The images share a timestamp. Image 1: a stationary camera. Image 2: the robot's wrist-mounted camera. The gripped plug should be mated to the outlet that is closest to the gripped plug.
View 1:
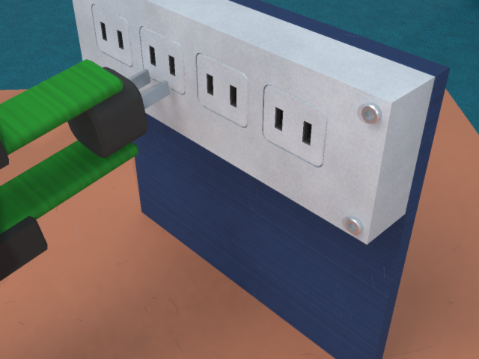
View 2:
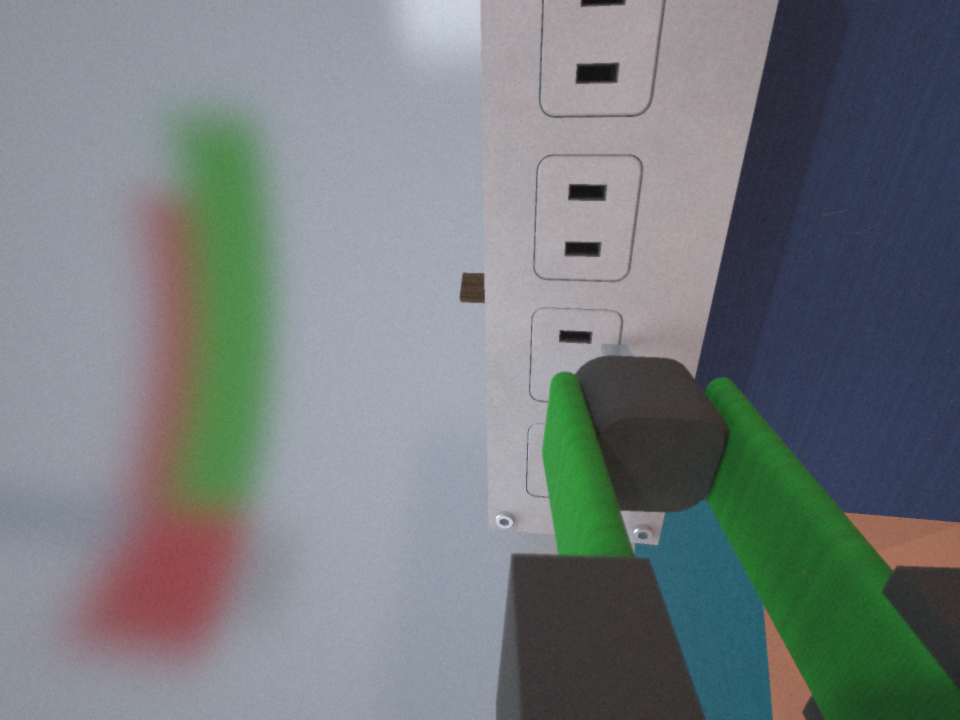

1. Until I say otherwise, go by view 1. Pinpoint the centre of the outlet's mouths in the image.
(162, 60)
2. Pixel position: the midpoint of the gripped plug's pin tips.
(158, 81)
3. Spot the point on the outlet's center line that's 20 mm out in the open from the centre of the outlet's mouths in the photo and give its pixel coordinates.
(121, 76)
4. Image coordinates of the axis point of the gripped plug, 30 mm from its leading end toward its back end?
(99, 115)
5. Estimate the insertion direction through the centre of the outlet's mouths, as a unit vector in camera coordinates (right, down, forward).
[0.71, -0.42, 0.56]
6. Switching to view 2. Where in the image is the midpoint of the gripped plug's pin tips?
(609, 368)
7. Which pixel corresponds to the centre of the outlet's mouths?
(573, 358)
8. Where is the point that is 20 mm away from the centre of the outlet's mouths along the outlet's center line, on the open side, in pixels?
(575, 400)
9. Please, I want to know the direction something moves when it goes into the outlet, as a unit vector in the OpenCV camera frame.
[0.14, -0.49, 0.86]
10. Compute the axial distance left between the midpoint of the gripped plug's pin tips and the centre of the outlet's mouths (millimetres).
2 mm
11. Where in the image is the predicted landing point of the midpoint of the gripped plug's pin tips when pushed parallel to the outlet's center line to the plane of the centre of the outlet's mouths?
(608, 365)
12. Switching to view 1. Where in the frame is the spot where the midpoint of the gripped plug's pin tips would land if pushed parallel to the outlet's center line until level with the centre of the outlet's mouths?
(161, 79)
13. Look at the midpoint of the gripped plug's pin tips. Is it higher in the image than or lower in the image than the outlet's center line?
Lower
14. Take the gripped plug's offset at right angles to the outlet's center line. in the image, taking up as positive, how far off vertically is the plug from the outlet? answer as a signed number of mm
-7 mm
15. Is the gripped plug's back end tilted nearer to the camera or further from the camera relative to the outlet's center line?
Further
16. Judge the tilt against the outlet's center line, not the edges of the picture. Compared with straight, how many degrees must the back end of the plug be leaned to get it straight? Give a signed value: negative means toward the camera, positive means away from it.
-4°
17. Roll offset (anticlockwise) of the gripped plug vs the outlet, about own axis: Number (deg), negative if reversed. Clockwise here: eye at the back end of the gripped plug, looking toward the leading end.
-3
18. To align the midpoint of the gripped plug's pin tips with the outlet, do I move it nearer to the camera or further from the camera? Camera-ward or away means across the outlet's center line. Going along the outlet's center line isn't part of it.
Nearer
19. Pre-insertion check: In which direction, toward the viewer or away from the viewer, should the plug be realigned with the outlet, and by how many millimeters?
Toward the viewer, 6 mm
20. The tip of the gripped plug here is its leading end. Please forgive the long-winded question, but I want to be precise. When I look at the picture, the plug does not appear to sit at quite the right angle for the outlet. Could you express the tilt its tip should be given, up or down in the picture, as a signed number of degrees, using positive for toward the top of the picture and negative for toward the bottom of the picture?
-7°
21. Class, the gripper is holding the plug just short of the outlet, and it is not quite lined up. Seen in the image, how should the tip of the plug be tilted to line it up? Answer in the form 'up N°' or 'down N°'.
down 7°
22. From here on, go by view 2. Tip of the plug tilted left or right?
Left
